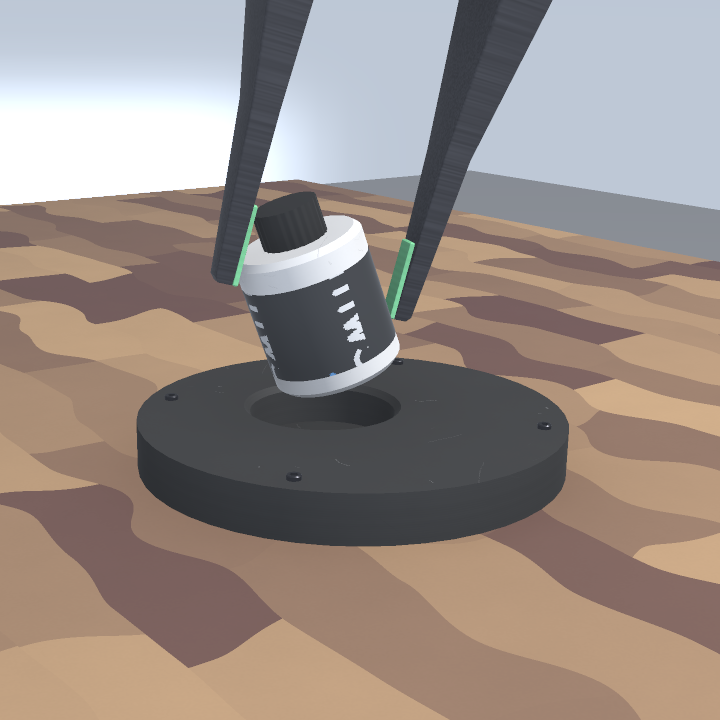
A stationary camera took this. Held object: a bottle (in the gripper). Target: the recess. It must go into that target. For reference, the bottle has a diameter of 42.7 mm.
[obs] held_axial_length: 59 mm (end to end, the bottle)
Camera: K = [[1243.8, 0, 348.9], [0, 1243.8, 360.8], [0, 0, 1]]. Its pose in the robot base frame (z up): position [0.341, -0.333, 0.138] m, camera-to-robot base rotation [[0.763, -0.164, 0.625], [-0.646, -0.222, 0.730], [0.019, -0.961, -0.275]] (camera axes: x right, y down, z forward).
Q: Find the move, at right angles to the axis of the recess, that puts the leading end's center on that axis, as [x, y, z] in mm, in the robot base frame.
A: [-6.9, 0.2, 0.0]
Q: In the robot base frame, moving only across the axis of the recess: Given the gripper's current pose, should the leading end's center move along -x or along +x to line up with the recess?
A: -x
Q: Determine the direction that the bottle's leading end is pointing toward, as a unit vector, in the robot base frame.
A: [0.31, -0.12, -0.94]
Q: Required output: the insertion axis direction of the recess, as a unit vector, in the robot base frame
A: [0.00, 0.00, -1.00]
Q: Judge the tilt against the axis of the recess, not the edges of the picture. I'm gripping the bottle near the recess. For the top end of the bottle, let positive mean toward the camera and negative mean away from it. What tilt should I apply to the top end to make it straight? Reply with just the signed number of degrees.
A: -6
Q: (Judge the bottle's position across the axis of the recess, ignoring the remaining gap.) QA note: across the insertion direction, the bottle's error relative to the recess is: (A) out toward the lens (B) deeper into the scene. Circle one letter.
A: B
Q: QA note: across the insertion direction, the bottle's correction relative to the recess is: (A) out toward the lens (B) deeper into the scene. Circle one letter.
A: A
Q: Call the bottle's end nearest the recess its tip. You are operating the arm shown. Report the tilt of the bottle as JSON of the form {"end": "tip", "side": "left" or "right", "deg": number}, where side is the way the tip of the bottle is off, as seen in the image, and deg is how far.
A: {"end": "tip", "side": "right", "deg": 18}
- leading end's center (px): (339, 368)
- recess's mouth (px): (322, 404)
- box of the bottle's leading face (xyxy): [284, 342, 395, 397]
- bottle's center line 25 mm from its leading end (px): (316, 300)
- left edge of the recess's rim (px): (250, 403)
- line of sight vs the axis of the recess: 72°
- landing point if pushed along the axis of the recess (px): (339, 400)
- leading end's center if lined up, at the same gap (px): (323, 372)
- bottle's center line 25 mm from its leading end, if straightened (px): (340, 295)
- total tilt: 20°
